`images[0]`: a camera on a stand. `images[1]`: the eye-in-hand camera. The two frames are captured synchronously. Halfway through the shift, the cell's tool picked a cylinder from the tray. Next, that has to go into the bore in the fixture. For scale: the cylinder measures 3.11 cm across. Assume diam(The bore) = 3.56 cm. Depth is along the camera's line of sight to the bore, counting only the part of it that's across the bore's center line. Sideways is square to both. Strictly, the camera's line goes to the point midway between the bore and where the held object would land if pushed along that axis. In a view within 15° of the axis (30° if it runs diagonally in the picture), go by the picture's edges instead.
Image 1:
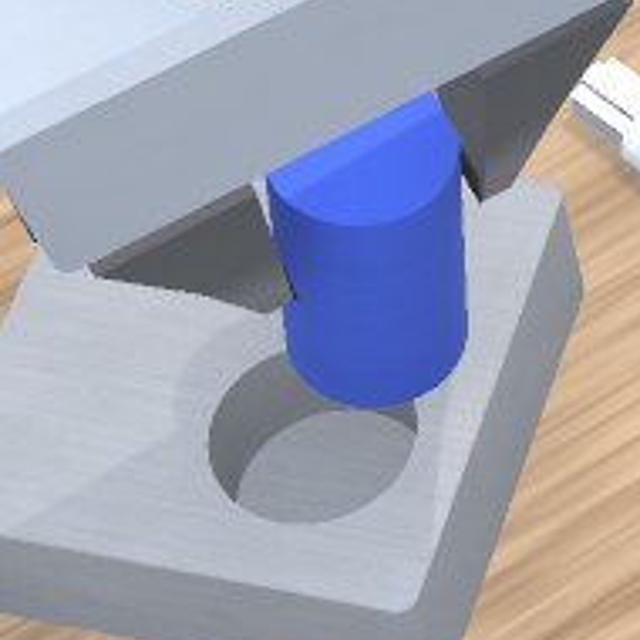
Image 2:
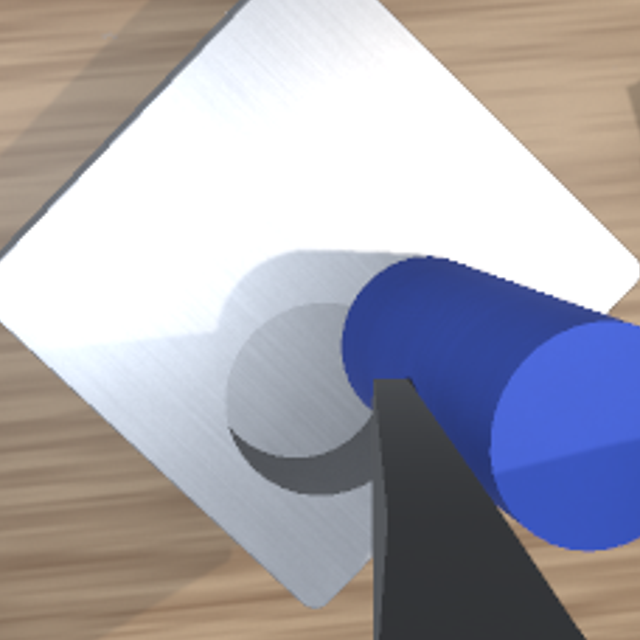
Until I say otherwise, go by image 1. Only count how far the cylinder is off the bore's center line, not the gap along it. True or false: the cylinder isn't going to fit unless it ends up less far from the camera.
True

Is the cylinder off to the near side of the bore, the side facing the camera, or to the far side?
far

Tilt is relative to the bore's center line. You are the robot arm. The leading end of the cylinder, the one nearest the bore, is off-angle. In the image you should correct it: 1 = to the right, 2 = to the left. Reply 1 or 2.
1

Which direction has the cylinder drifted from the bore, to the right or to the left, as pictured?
It has drifted to the right.

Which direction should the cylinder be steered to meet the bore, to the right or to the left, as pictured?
It should be steered to the left.
